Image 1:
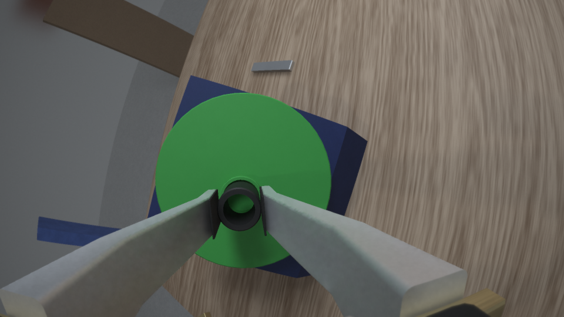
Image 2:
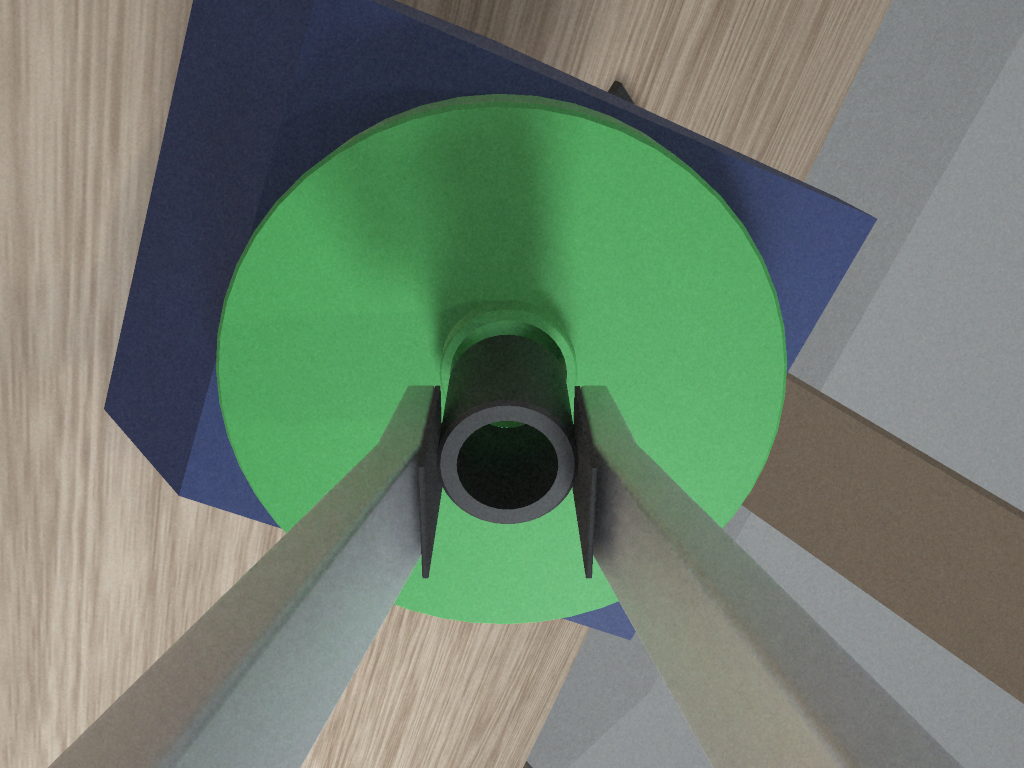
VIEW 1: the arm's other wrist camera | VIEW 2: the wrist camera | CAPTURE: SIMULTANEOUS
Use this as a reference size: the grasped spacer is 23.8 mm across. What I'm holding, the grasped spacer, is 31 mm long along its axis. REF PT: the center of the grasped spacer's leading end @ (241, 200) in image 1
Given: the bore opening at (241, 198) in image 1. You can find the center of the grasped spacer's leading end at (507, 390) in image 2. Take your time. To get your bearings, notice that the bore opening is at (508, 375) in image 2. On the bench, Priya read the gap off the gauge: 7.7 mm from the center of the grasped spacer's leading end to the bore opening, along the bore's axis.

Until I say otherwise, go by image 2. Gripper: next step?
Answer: It's lined up and straight, so slide it straight in.
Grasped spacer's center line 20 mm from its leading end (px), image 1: (239, 206)
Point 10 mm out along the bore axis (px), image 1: (240, 200)
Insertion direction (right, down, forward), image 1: [-0.11, -0.02, 0.99]
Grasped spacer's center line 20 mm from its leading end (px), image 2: (507, 436)
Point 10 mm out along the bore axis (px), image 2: (508, 395)
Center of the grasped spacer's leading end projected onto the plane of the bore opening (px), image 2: (507, 375)
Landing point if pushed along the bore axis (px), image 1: (241, 198)
